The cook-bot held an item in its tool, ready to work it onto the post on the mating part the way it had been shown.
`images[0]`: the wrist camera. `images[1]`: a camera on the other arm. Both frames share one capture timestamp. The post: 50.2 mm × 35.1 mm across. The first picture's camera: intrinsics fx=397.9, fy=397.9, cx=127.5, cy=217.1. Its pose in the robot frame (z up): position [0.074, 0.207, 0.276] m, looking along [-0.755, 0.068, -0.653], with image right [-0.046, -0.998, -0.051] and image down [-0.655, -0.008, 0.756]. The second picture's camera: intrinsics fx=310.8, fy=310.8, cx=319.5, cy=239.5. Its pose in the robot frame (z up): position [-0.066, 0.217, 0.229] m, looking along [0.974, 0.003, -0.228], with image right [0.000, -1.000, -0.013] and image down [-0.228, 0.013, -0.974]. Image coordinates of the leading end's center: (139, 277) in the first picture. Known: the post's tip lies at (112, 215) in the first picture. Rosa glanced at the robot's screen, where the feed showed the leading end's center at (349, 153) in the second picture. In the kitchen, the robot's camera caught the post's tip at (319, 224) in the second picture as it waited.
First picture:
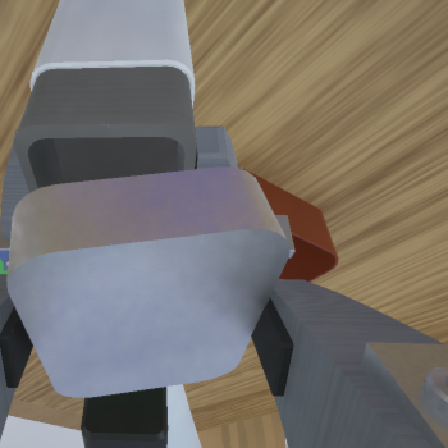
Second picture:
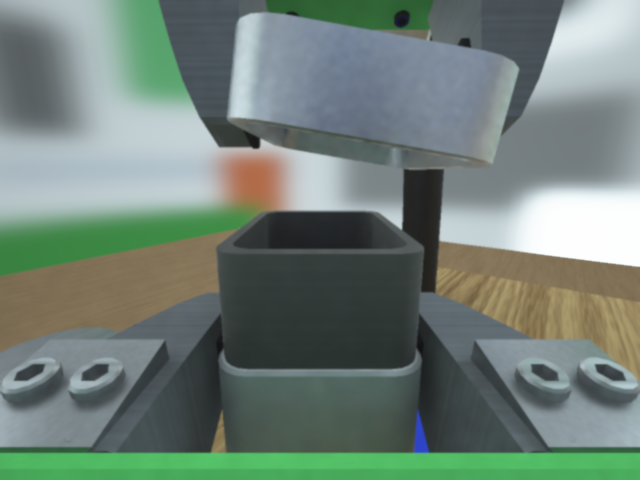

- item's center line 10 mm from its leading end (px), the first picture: (147, 322)
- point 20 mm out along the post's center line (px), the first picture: (106, 291)
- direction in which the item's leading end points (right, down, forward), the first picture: [-0.13, -0.74, 0.66]
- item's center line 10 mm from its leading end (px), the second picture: (358, 105)
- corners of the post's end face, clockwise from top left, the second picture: (206, 253), (263, 210), (376, 210), (433, 253)
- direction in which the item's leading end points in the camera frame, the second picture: [-0.17, 0.96, 0.21]
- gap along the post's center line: 16.1 mm
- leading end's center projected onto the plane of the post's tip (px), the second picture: (347, 225)
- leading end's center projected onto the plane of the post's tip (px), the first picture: (140, 217)
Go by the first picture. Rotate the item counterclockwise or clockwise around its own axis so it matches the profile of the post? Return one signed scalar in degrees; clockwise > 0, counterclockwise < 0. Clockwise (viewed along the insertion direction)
-1
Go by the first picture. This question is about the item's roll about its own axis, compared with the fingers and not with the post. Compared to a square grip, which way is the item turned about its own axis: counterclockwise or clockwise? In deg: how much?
0°
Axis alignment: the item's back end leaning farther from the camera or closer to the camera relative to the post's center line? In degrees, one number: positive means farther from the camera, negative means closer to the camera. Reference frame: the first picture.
-1
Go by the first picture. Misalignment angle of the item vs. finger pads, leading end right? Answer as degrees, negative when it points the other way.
-10
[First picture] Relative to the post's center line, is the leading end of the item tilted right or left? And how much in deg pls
left, 10°
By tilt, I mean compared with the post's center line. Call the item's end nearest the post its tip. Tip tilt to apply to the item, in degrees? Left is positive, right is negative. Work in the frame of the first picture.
-10°
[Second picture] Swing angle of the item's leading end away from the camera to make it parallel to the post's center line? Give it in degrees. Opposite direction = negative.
1
